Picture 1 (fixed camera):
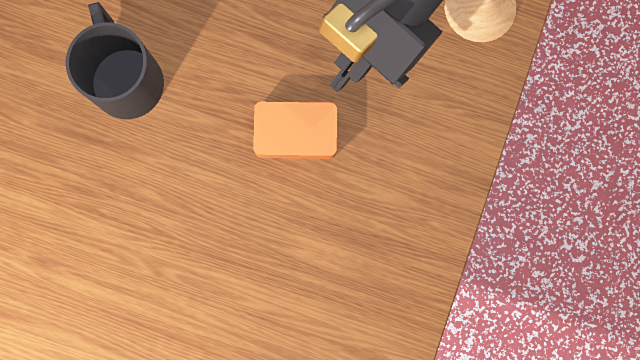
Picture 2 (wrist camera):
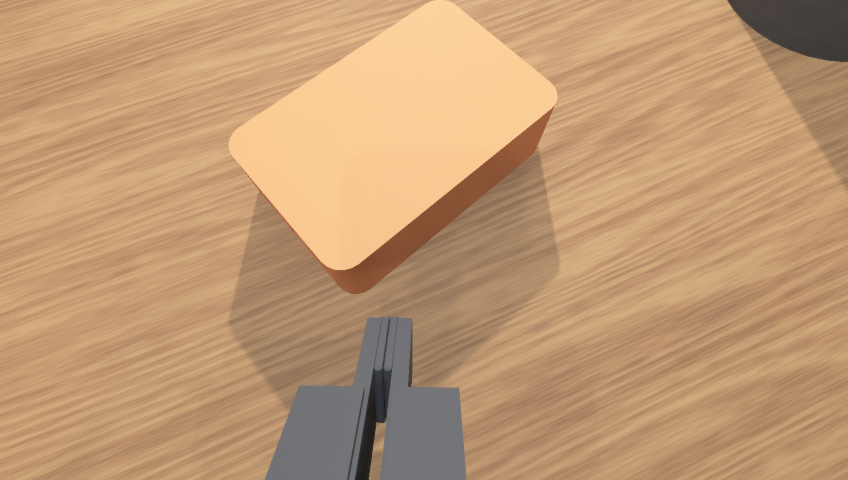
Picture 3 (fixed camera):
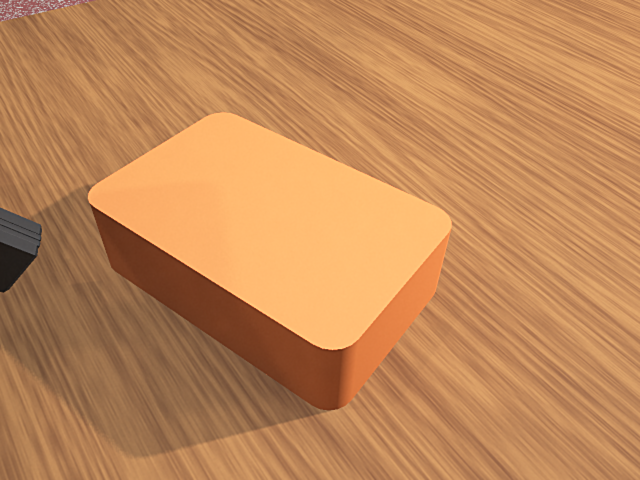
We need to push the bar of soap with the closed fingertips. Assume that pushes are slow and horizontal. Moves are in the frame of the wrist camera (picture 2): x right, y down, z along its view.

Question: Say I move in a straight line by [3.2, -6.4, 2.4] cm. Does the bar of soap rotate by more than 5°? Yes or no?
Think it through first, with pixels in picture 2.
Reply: The push goes from [390, 341] to [493, 133].
In picture 2, it goes mostly up.
The center of mass is at [399, 142]. Projected to the push's height, it's at [398, 134].
The push's line passes right of the center of mass.
Pushing up, right of the center of mass, turns it counterclockwise.
Answer: Yes
